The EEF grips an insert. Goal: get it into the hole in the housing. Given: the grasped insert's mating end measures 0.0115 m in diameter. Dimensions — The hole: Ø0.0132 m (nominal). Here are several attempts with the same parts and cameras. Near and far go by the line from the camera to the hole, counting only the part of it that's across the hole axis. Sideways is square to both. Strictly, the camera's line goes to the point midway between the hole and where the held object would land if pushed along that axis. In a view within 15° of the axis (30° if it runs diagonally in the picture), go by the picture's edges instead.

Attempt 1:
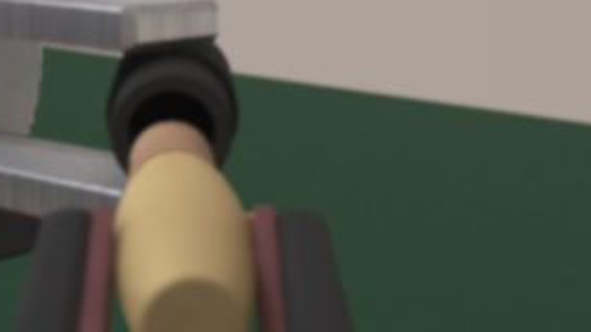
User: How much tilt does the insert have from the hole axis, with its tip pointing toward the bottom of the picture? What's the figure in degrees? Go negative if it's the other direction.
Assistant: 0
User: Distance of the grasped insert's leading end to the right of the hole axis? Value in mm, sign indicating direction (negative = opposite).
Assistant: 0.1
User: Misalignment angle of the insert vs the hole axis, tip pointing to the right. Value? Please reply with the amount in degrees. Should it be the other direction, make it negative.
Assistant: -2
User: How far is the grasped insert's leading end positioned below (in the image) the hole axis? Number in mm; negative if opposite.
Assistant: 2.0
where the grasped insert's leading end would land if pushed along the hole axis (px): (172, 147)

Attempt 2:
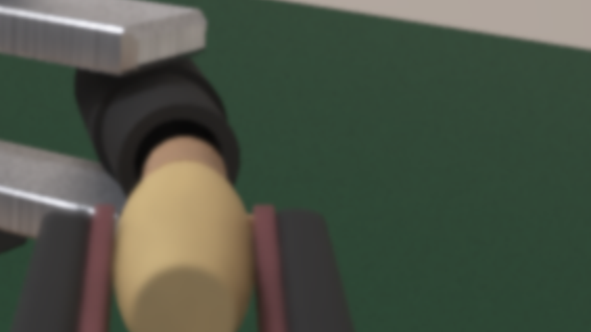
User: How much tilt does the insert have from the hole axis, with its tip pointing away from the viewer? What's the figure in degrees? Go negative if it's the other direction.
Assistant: 11
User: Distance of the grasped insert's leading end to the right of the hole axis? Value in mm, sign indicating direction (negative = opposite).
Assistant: -0.4
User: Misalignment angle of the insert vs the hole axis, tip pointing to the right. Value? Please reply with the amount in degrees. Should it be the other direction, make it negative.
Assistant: 5
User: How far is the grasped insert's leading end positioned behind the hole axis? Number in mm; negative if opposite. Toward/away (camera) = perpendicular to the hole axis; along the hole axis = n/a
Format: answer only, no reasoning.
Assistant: 0.6
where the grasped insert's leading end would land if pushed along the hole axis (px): (178, 167)

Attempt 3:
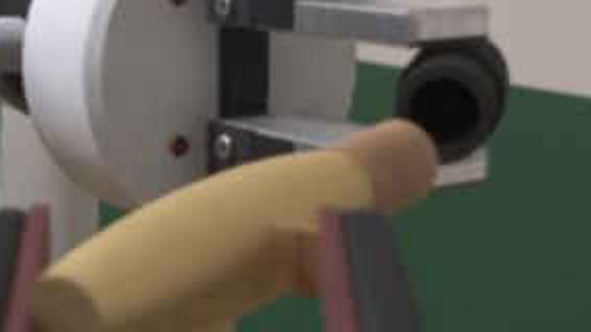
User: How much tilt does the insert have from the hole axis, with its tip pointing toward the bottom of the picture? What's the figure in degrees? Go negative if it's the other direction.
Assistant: -2
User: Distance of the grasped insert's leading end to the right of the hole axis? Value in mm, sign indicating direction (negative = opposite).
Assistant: -0.7
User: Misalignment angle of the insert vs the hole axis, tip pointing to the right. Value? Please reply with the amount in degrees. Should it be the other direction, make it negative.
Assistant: 18
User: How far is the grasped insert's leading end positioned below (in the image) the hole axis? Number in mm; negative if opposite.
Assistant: -3.9
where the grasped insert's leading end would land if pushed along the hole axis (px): (439, 91)

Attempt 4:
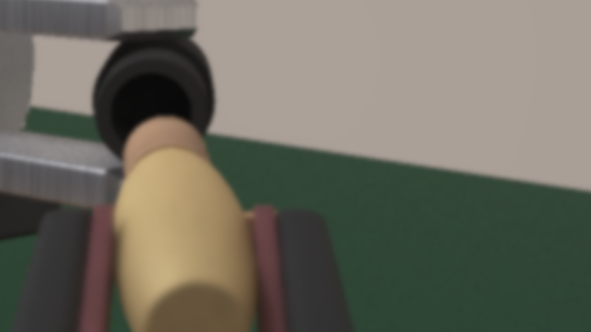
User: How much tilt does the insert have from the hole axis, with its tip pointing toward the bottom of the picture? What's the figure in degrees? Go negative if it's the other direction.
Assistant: -3
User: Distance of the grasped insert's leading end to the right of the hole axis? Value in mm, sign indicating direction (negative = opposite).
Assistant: 2.6
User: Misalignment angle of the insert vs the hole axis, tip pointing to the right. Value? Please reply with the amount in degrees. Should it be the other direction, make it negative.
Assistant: -3
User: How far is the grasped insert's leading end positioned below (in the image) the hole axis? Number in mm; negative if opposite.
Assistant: 2.6
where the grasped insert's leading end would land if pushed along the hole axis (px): (168, 129)

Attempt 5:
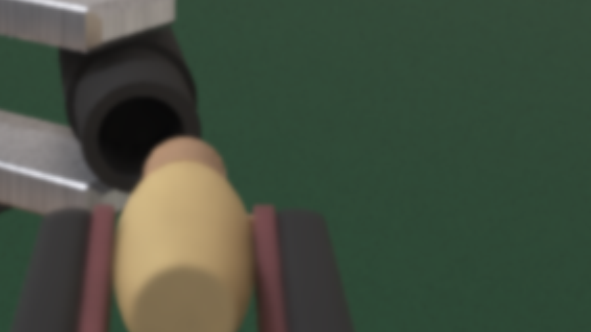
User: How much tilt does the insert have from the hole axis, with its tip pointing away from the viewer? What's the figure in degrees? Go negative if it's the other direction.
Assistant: 12
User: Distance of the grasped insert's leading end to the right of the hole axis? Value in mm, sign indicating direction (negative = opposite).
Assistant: 4.2
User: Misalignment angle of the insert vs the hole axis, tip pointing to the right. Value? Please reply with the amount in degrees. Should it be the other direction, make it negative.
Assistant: 3
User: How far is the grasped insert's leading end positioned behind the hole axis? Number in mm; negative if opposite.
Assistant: 2.6
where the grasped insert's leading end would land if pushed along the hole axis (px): (173, 145)

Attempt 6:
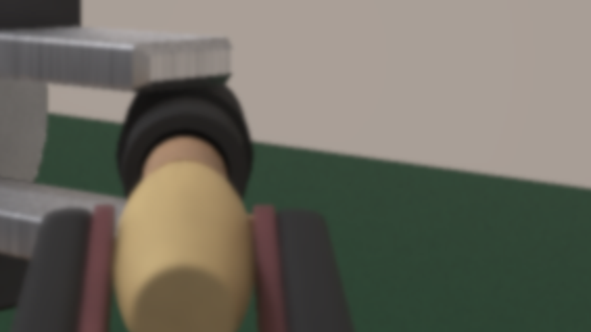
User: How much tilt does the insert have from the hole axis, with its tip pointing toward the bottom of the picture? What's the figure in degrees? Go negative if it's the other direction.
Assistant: 0
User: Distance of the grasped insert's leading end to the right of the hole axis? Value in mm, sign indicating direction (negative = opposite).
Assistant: 0.0
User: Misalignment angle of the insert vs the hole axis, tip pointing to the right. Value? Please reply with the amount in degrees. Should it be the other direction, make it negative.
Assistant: 0
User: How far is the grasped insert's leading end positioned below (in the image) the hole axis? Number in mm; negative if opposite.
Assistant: 0.0
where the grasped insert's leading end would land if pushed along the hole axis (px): (184, 174)

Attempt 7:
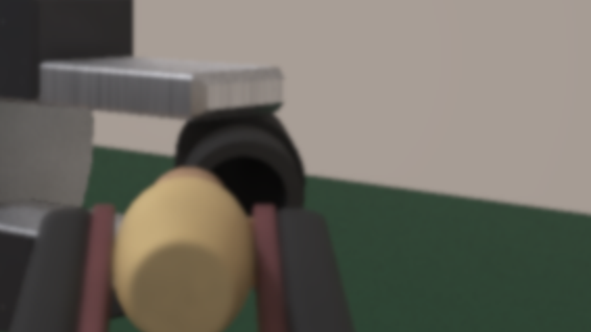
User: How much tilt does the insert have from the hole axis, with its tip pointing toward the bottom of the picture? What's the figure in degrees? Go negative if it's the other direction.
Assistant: 4
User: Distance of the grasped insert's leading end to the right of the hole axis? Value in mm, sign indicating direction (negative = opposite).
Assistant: -8.1
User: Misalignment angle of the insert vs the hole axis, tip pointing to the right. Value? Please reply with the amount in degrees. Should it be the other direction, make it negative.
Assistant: 0
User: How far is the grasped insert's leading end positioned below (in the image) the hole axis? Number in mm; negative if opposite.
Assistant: -0.6
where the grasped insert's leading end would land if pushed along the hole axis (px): (188, 196)

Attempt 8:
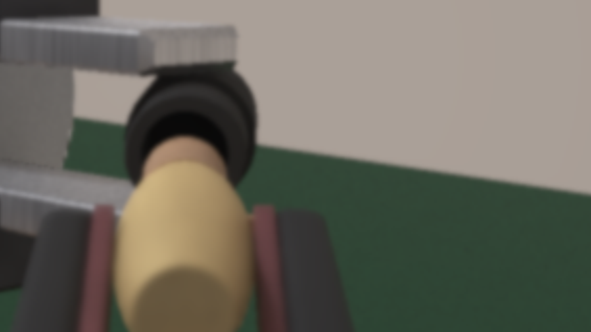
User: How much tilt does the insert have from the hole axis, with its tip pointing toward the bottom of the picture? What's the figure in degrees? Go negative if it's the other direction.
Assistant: -1
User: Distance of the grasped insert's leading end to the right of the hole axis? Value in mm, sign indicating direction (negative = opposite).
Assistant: 0.6
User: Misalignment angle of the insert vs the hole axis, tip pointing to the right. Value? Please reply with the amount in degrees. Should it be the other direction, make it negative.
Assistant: -3
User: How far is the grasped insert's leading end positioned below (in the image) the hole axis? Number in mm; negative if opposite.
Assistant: 1.7
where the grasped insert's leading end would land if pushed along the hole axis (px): (189, 165)
